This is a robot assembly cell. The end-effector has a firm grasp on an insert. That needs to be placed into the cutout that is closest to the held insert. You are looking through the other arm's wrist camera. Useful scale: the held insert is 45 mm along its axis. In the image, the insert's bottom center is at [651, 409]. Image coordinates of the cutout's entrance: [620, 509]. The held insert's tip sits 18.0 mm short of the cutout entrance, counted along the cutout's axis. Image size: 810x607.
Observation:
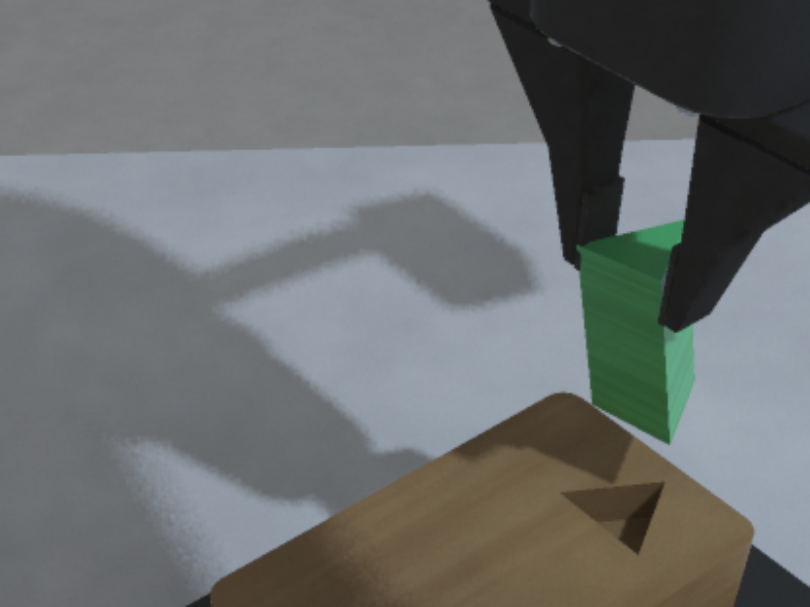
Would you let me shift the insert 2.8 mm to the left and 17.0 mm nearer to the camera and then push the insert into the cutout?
No. Tilt the insert's rear end 11 degrees to the right and 3 degrees nearer to the camera, pivoting on its bottom. Then make that move, and guide it straight in.
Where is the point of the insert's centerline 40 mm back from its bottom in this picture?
[643, 267]
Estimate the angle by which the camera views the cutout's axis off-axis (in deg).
45 degrees
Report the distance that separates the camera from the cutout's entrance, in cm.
34.4 cm
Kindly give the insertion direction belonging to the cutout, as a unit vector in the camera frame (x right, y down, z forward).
[0.04, 0.69, 0.72]
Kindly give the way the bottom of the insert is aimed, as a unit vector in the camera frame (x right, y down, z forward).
[0.21, 0.74, 0.64]
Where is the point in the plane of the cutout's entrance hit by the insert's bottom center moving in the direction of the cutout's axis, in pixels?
[641, 463]
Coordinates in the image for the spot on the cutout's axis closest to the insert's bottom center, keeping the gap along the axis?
[630, 455]
